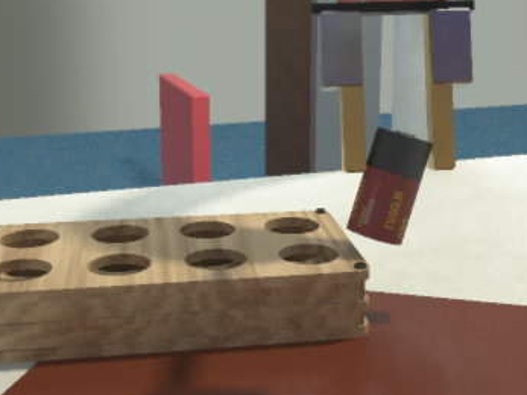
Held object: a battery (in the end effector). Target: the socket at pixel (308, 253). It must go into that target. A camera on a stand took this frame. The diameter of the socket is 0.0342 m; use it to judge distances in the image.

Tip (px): (373, 236)
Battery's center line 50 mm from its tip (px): (399, 153)
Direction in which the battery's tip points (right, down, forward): [-0.29, 0.96, 0.05]
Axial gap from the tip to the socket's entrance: 7 mm
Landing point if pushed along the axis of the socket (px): (373, 247)
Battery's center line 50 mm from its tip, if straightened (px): (376, 151)
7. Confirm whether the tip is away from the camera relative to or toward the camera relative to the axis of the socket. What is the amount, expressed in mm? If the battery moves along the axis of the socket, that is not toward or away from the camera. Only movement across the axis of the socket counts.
Can't tell exactly from this view: somewhere between 5 mm away and 16 mm away. A closer look or another angle would help.
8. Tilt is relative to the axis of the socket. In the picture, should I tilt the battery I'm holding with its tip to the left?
No
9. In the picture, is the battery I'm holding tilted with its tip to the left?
Yes
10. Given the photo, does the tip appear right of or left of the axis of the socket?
Right
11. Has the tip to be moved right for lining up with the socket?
No
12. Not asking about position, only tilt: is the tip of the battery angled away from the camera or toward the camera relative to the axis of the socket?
Toward
